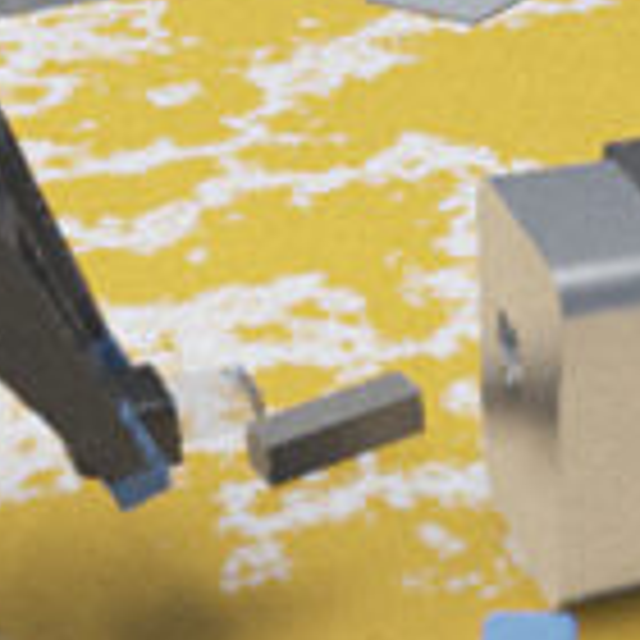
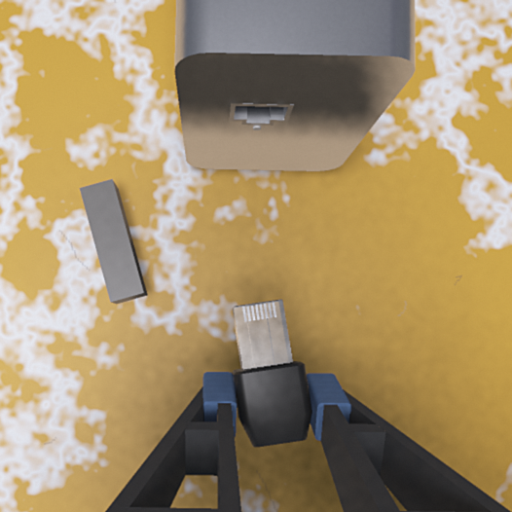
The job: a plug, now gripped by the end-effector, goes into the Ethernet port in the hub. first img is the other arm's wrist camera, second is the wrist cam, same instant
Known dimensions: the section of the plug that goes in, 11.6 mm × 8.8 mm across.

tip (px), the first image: (253, 392)
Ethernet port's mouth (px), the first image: (508, 340)
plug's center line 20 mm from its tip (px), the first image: (138, 419)
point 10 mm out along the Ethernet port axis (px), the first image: (454, 349)
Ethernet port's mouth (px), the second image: (260, 113)
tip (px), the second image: (256, 303)
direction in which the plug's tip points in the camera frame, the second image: [-0.14, -0.99, 0.09]
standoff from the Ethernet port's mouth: 46.0 mm
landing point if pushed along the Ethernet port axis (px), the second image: (259, 116)
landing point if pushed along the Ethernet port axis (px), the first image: (508, 349)
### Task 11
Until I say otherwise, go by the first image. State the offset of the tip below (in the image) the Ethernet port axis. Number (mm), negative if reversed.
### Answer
1.6
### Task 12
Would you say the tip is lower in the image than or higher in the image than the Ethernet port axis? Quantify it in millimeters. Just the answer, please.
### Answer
lower, 1.6 mm
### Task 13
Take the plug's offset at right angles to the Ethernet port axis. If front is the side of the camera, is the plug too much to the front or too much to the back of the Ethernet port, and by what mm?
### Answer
Too much to the back, 0.9 mm.
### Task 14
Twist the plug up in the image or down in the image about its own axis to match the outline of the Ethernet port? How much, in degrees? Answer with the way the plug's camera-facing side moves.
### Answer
0°
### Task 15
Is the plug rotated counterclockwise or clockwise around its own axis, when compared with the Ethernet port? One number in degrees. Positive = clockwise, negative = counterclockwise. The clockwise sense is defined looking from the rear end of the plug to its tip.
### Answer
0
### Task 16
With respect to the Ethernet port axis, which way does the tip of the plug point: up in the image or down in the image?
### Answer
up
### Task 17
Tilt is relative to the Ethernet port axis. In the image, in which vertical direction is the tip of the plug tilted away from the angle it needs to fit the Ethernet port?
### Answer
Up
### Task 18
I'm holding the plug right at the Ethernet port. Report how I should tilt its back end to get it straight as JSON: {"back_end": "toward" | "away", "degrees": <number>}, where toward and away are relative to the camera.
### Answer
{"back_end": "away", "degrees": 9}
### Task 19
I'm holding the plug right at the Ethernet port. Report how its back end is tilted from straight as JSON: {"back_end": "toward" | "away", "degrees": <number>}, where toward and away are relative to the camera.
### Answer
{"back_end": "toward", "degrees": 9}
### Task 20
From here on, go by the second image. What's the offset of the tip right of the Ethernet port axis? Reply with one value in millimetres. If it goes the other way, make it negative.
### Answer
-0.1
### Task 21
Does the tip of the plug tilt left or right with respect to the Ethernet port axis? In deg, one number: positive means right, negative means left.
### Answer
-10
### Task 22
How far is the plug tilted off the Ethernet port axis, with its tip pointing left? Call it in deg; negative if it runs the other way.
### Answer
10
